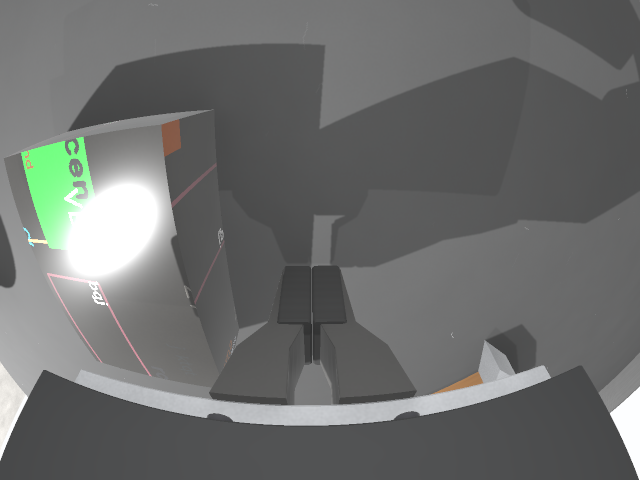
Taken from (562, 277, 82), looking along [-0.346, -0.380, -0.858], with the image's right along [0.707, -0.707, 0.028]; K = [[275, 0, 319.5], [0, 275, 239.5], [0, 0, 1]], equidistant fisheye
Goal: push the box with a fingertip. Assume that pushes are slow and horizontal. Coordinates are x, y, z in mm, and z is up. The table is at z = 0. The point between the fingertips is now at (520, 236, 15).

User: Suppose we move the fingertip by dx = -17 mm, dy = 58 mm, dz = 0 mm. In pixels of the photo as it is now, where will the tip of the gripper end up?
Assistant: (138, 213)

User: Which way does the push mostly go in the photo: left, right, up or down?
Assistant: left

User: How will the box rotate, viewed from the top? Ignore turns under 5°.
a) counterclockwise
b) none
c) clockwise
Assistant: a
